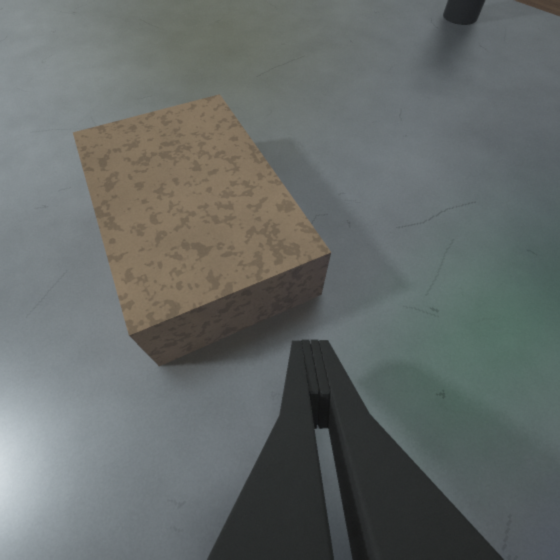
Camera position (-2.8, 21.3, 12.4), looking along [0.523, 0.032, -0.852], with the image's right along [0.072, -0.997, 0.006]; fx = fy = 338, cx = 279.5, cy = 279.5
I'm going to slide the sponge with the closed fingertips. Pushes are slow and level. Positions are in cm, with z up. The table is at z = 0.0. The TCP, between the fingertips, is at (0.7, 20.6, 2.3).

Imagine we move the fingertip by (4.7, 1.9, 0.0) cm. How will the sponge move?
It slides, and turns counterclockwise by about 10° (seen from above).

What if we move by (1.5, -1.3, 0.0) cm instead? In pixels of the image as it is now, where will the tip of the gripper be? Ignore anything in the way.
(349, 312)

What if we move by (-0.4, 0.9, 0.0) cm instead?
(280, 364)

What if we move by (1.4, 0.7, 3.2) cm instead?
(293, 256)

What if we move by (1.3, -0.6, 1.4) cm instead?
(336, 296)
